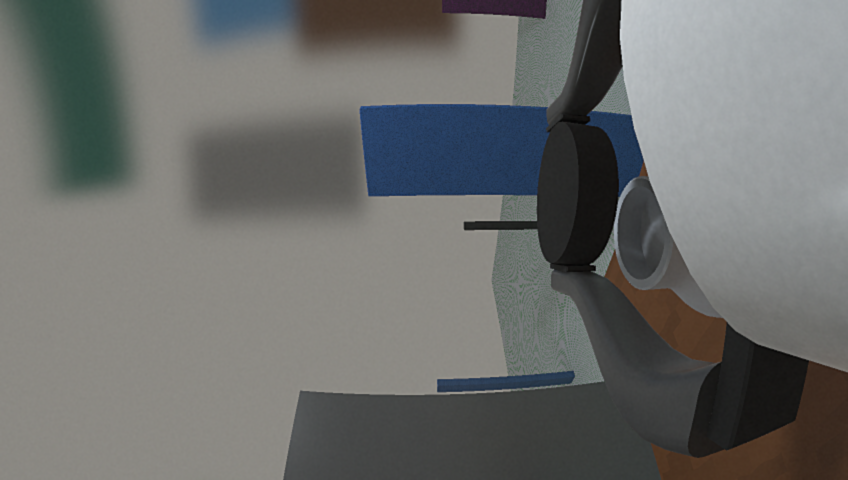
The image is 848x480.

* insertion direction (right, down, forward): [1.00, -0.01, 0.00]

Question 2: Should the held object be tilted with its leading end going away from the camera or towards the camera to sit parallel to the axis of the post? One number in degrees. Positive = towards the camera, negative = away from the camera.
-3
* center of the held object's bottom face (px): [589, 195]

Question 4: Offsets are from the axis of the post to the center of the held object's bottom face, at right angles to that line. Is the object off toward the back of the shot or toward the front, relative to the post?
Toward the front
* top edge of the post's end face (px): [638, 178]
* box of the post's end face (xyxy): [614, 178, 669, 287]
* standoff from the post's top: 22.2 mm

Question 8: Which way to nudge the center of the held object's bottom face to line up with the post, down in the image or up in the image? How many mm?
down, 13.0 mm

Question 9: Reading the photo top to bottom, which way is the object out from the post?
Toward the top
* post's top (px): [638, 233]
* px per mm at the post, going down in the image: 2.7
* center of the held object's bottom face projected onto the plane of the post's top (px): [642, 197]
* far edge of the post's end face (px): [614, 230]
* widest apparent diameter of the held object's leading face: 138 px
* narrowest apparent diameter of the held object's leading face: 51 px
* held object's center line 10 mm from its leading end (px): [562, 192]
